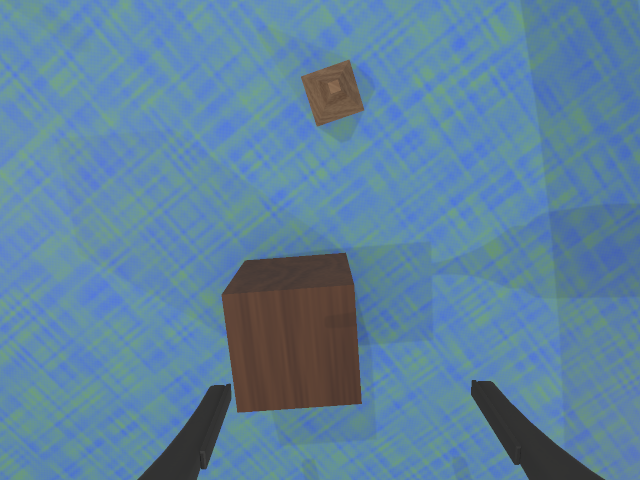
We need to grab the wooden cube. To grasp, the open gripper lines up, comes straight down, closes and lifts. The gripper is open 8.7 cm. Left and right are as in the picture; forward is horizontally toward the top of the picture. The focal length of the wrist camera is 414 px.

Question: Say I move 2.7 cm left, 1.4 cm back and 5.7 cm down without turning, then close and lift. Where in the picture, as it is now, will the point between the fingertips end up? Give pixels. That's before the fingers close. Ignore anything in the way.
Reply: [289, 350]

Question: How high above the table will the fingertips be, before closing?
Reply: 5.6 cm

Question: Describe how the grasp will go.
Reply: It's held firmly, and lifts cleanly.

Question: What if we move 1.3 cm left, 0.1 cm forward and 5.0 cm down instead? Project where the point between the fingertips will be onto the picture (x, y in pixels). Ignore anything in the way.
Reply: [315, 329]

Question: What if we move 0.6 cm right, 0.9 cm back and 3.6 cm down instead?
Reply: [357, 361]
